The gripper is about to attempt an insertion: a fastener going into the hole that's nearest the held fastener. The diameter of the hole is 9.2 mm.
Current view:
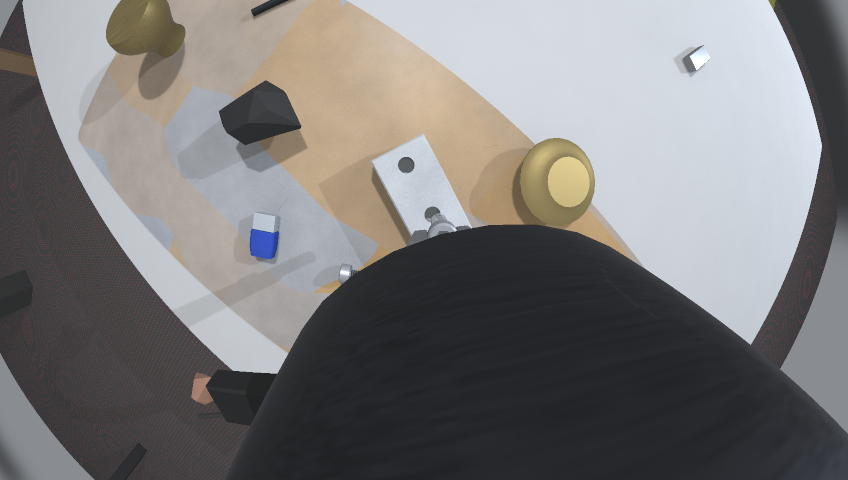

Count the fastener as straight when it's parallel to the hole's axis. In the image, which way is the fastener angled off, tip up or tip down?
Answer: Tip up

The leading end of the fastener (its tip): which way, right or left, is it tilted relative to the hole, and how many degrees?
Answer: Right, 3.7°

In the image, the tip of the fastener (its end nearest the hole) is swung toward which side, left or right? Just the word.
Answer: right

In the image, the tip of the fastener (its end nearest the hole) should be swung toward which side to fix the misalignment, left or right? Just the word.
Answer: left

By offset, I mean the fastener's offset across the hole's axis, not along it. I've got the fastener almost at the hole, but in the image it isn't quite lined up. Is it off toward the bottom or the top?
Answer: bottom
